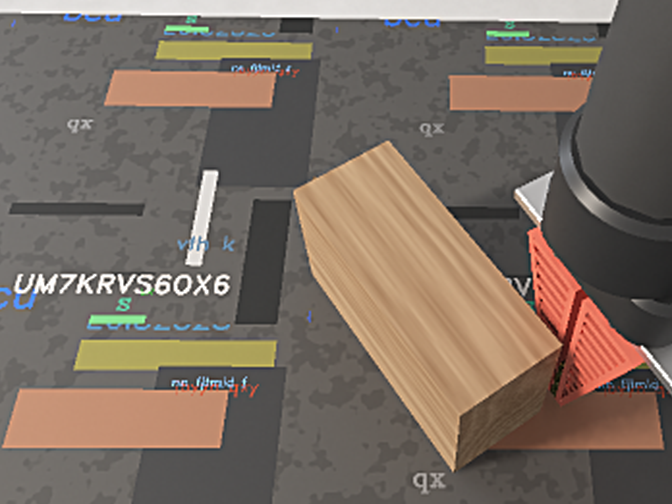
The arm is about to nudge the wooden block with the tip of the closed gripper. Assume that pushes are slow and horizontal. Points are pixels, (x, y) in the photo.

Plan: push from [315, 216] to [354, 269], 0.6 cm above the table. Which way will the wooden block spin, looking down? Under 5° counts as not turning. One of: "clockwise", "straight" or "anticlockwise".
straight
